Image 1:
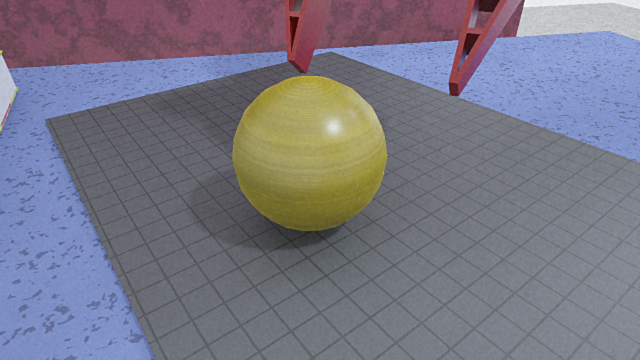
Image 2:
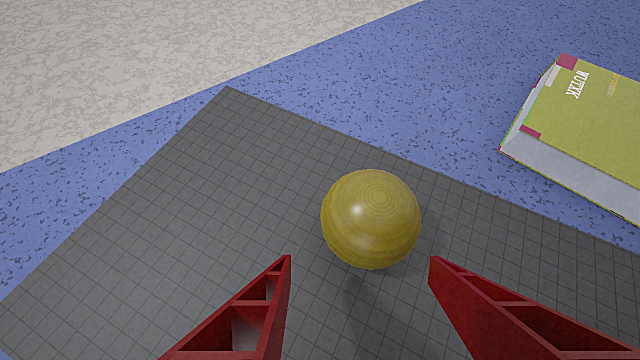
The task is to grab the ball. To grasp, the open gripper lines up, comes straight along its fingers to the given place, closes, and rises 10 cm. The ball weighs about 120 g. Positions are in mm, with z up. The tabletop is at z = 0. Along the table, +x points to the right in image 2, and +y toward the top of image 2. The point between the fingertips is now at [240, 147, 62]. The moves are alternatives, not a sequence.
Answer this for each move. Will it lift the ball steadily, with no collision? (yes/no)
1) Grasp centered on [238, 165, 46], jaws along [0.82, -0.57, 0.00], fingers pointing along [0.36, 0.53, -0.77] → no
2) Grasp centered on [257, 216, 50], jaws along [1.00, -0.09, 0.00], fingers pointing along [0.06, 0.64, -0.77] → no
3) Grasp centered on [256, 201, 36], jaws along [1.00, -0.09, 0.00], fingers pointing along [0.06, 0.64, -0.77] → yes
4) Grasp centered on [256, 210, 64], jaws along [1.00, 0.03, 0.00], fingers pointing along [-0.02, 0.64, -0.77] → no
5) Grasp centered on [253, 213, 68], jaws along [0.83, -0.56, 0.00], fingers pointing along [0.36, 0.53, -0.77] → no
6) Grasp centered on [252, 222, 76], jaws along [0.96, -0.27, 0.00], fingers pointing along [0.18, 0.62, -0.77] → no
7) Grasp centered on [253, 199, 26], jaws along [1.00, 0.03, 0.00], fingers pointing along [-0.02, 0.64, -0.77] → yes
